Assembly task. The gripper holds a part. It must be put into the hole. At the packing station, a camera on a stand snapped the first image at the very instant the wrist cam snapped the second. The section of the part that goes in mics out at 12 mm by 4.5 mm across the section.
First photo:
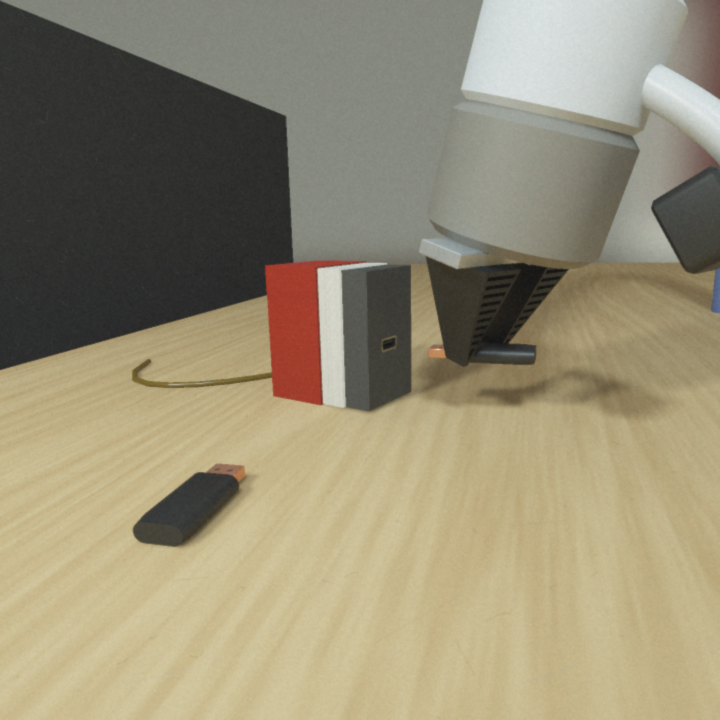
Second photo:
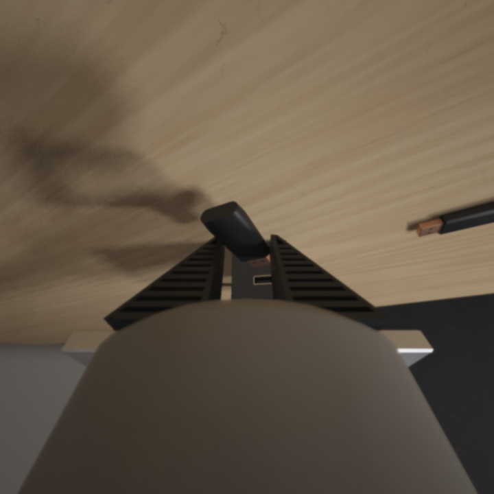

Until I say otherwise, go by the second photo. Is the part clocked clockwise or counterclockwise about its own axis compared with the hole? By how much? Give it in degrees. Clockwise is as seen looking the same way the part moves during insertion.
clockwise, 1°
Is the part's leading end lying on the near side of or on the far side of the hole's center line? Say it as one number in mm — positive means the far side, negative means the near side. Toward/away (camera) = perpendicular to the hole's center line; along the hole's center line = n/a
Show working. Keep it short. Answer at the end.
The second photo: tip at (261, 262), hole at (263, 279)
The first photo: tip at (430, 350), hole at (389, 343)
Let g be the gap along the axis, d the offset away from the second photo's camera, and s the offset to the right in the second photo
s ≈ 1.2 mm
In the second photo it looks 10.1 mm out along the axis: 0.37 g + 0.93 d - 0.01 s = 10.1
In the first photo it looks 21.0 mm out along the axis: 0.85 g + 0.18 d - 0.5 s = 21.0
Solving: g = 25.2 mm, d = 0.8 mm
Answer: 0.8
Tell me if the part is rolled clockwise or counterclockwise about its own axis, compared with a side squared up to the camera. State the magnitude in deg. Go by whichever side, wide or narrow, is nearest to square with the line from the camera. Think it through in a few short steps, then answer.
Across its tip, its midline runs from (252, 264) to (271, 260)
Square to the camera, that would run from (254, 269) to (269, 255)
So it's rolled about 34° clockwise
Answer: clockwise, 34°
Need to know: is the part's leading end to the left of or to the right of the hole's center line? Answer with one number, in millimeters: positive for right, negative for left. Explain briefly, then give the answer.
Tip at (261, 262), hole at (263, 279)
Gap along the axis ≈ 25.3 mm
Pushed straight in, it lands at (264, 278)
Its miss has a component of 1.7 px right
Scale that way ≈ 1.42 px/mm
Offset = 1.7 / 1.42 = 1.2 mm
Answer: 1.2
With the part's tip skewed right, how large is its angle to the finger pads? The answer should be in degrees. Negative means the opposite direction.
24
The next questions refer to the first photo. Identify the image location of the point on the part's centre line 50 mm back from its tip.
(535, 354)
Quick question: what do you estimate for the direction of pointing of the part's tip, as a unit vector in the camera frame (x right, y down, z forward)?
[-0.94, -0.04, 0.34]
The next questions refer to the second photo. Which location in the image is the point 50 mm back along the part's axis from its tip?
(218, 212)
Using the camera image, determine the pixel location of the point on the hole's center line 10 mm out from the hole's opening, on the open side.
(262, 274)
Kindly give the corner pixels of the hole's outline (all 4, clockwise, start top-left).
(254, 277), (271, 275), (272, 282), (254, 283)
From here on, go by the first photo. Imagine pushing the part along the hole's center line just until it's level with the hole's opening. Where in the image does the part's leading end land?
(388, 345)
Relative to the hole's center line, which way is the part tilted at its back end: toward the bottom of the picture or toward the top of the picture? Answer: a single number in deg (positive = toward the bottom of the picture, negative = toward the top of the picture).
-4
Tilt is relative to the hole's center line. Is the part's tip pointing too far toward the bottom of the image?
Yes
